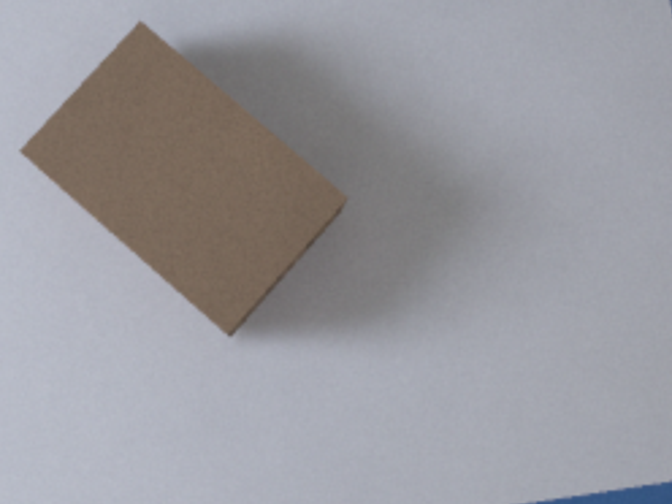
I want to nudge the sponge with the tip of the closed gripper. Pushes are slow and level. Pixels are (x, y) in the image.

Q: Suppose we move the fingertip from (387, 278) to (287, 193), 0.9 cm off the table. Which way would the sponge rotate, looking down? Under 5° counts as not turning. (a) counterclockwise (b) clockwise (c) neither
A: a
